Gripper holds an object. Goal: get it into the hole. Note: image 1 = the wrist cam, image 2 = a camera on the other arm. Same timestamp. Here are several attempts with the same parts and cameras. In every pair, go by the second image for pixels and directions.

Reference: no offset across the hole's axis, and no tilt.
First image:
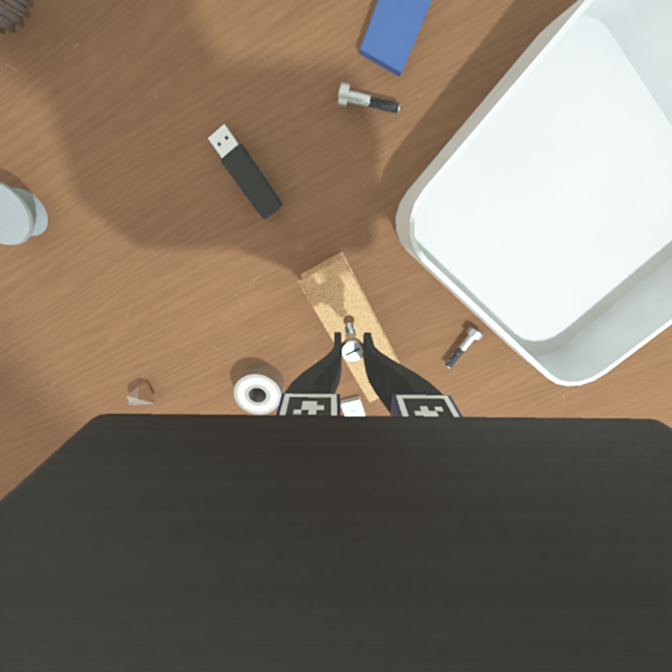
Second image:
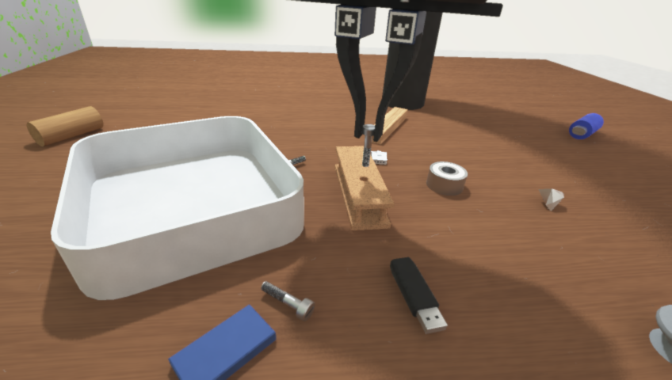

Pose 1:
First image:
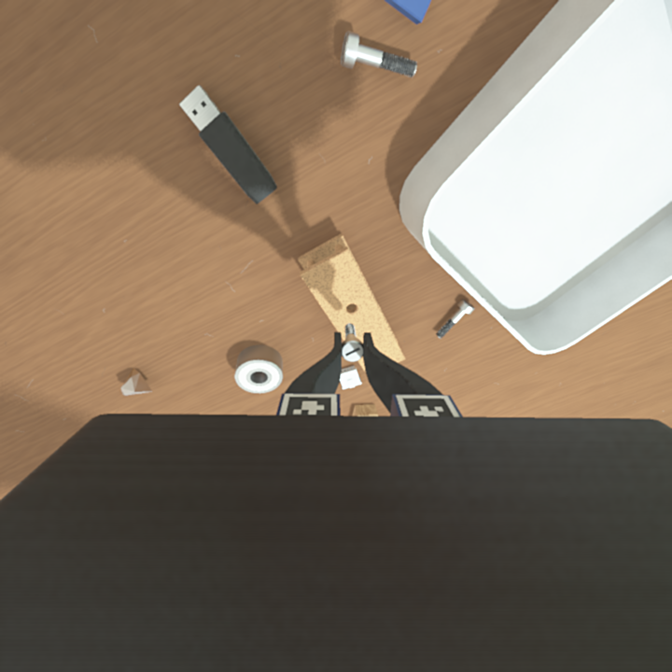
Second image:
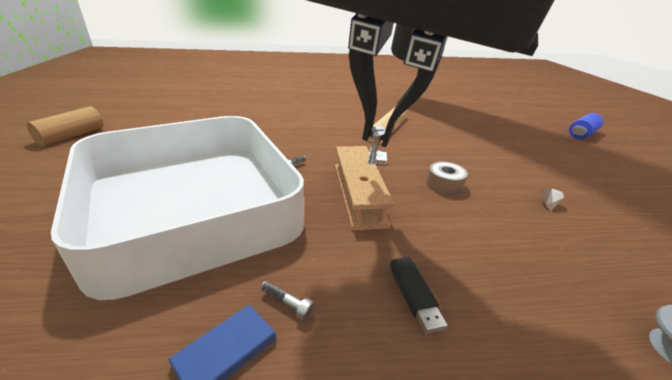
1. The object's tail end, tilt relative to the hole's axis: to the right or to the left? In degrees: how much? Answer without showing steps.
4 degrees right
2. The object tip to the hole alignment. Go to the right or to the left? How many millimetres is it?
4.4 mm left
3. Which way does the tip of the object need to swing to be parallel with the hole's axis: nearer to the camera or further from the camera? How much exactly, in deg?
17 degrees nearer
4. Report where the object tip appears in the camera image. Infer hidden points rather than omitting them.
[371, 162]
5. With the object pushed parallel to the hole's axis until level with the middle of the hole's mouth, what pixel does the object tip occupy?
[369, 177]
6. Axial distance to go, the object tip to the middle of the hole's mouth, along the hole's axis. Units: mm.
14.2 mm

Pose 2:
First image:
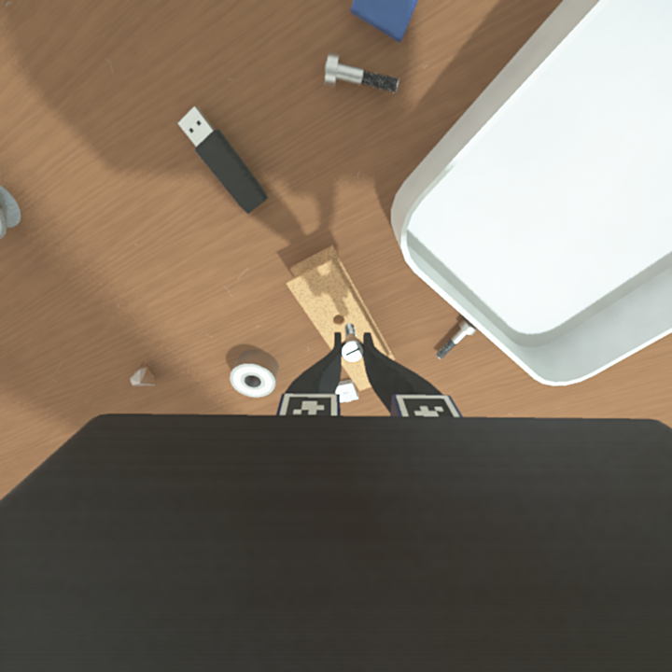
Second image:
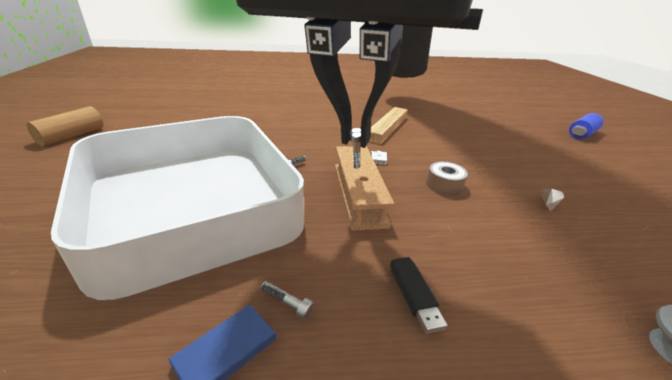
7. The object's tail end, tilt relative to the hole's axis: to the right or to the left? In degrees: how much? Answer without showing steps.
4 degrees left
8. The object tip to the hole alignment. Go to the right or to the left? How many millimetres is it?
6.6 mm right
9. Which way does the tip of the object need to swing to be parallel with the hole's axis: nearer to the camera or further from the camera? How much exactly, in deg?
12 degrees nearer
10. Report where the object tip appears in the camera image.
[357, 166]
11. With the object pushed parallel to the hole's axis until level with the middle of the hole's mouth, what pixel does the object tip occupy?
[356, 177]
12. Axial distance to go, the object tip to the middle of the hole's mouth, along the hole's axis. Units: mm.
10.0 mm

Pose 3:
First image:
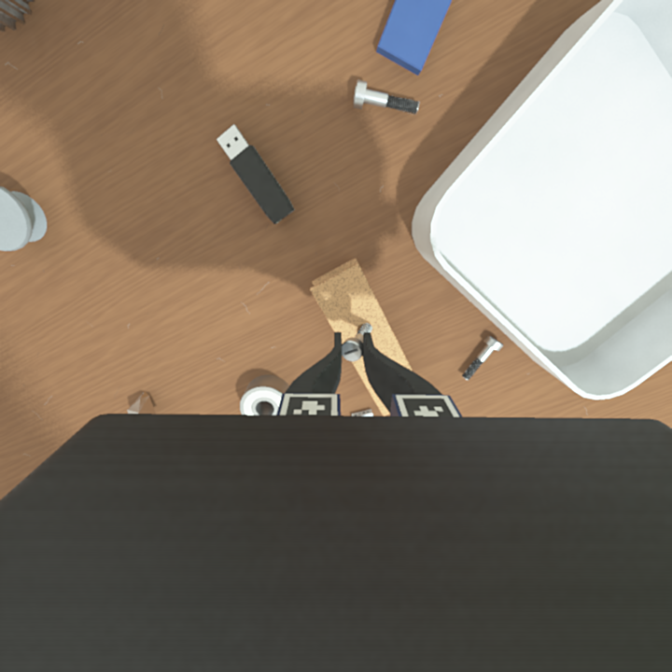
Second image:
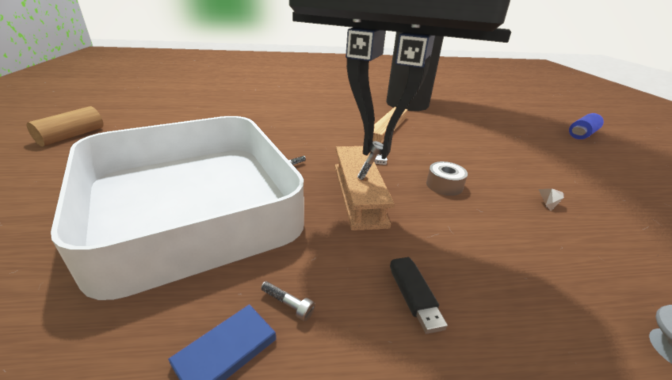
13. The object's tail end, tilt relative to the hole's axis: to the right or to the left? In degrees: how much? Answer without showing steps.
20 degrees right
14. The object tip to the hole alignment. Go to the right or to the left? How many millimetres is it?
3.0 mm right
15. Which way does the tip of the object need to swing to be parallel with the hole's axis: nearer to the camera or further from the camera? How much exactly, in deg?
2 degrees nearer
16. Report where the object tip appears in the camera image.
[360, 177]
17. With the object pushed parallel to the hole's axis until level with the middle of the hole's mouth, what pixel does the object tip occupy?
[360, 179]
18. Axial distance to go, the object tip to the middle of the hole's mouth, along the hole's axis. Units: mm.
1.3 mm
